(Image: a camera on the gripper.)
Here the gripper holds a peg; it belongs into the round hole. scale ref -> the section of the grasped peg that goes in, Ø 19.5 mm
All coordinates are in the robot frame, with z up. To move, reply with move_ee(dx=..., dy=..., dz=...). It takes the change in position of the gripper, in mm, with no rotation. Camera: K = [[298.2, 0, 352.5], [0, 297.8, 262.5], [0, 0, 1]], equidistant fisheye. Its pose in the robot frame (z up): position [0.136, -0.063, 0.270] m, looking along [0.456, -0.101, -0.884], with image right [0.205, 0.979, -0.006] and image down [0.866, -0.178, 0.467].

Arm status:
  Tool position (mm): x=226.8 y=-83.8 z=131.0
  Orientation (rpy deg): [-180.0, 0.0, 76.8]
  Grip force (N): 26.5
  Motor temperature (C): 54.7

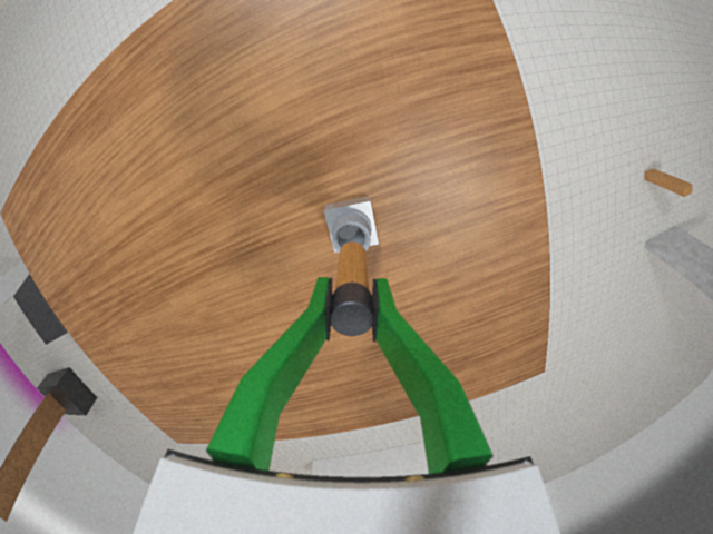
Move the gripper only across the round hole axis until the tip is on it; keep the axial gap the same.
move_ee(dx=1.0, dy=-1.6, dz=0.0)
